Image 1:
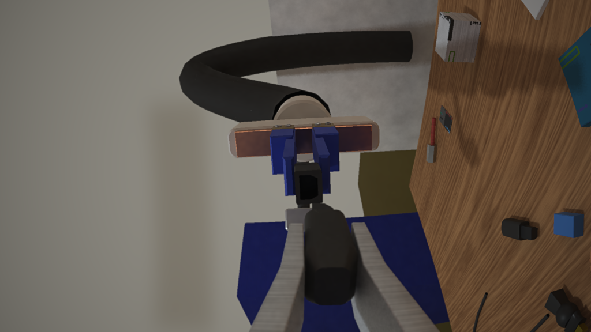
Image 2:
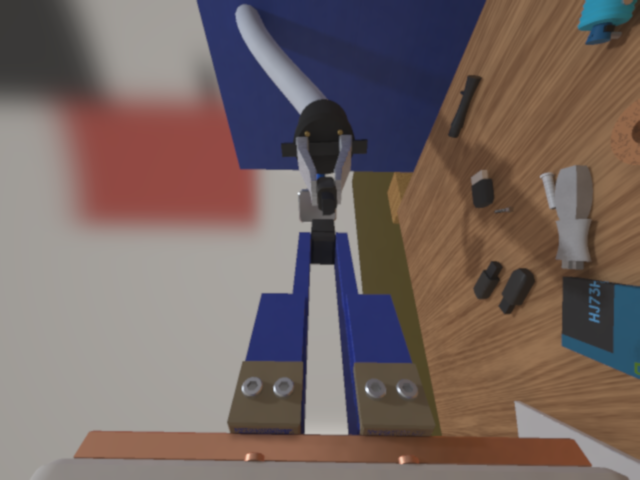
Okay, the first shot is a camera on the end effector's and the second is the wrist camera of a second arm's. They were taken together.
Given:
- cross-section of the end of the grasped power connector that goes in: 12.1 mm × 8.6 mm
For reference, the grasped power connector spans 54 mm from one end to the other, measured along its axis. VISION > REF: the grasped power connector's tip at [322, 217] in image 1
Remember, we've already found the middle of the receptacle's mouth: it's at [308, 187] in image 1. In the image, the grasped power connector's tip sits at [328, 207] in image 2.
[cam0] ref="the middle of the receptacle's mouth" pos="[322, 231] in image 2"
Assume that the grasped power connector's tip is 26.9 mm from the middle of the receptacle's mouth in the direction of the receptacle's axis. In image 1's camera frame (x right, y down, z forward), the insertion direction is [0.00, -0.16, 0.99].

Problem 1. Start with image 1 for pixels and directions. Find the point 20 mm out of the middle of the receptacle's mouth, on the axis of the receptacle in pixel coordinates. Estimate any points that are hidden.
[310, 197]
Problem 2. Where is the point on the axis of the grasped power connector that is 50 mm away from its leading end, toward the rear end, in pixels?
[330, 278]
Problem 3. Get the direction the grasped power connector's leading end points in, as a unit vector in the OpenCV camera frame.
[0.03, -0.18, 0.98]
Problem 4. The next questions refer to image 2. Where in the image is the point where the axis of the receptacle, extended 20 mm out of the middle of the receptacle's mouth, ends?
[322, 220]
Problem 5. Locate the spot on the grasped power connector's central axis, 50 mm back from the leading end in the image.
[325, 187]
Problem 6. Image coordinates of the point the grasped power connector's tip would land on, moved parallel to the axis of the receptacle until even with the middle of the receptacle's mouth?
[329, 221]
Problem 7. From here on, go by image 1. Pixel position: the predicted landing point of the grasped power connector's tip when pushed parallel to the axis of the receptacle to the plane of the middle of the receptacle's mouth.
[317, 200]
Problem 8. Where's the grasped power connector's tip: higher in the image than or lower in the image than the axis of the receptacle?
lower
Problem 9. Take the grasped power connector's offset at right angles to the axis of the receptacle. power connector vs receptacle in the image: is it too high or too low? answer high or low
low
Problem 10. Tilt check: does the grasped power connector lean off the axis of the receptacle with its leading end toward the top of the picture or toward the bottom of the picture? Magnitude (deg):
up, 2 degrees
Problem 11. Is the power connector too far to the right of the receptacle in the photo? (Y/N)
Y
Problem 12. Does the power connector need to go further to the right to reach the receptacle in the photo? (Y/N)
N
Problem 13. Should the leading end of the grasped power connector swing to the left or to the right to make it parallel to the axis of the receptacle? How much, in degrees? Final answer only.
left, 2 degrees
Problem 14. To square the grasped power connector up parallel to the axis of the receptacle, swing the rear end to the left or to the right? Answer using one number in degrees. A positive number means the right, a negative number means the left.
2
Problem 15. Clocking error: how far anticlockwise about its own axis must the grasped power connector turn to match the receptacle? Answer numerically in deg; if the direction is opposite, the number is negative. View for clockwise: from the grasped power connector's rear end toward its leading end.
3
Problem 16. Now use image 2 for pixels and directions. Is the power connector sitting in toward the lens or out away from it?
in
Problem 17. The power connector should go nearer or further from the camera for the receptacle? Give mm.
Further, 7 mm.
